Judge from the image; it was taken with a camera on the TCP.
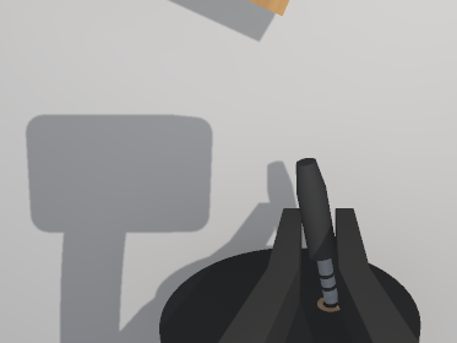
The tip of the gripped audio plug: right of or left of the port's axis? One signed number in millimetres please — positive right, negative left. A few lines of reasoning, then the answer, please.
Tip at (331, 301), port at (330, 303)
Gap along the axis ≈ 2.6 mm
Pushed straight in, it lands at (331, 310)
Its miss has a component of 1.3 px right
Scale that way ≈ 3.97 px/mm
Offset = 1.3 / 3.97 = 0.3 mm
Answer: 0.3
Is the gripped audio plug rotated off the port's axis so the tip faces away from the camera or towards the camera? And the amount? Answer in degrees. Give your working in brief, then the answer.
If it were straight, the gripped audio plug would be seen about 56° from end-on
It's seen about 56° from end-on
Its back end leans 56 - 56 = 0°
Answer: 0°
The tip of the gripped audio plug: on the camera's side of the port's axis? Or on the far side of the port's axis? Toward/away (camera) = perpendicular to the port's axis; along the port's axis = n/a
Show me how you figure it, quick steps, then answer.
Tip at (331, 301), port at (330, 303)
Gap along the axis ≈ 2.6 mm
Pushed straight in, it lands at (331, 310)
Its miss has a component of 6.4 px towards the camera
Scale that way ≈ 2.31 px/mm
Offset = 6.4 / 2.31 = 2.8 mm
Answer: Camera's side
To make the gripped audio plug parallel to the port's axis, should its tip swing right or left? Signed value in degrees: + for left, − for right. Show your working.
Tip at (331, 301)
30 mm back along its center line: (311, 193)
If it were straight, that would be at (334, 192)
The difference has a component of 22.8 px left
At about 4.34 px/mm, that's 22.8 / 4.34 = 5.3 mm
Its back end leans asin(5.3 / 30) = 10° that way, so its tip points right
Answer: 10
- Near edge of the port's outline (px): (330, 308)
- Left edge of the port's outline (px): (322, 303)
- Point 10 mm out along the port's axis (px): (331, 270)
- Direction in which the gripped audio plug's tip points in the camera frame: [0.16, 0.90, 0.40]
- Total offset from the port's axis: 2.8 mm
